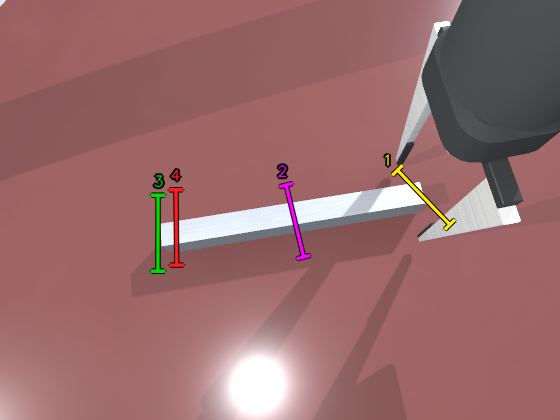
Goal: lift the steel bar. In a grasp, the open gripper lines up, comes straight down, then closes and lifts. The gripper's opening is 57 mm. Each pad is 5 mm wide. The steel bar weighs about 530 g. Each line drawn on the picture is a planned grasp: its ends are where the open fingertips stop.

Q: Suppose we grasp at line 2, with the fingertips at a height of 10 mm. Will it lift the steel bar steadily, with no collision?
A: Yes
